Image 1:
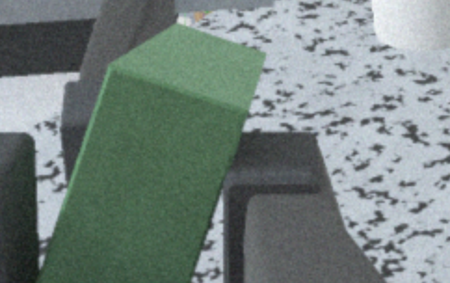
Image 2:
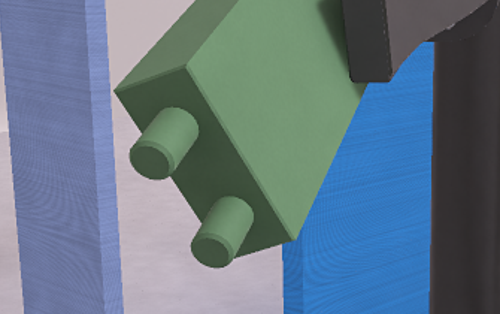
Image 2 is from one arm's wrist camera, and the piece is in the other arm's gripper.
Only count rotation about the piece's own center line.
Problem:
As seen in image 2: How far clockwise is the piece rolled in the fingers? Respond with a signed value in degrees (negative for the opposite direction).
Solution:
-19

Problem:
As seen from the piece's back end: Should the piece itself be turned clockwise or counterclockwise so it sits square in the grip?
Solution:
Counterclockwise

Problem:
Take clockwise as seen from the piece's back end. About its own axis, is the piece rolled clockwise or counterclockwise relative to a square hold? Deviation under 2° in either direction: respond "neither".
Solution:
Clockwise

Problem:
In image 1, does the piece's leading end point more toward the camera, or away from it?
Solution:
Away
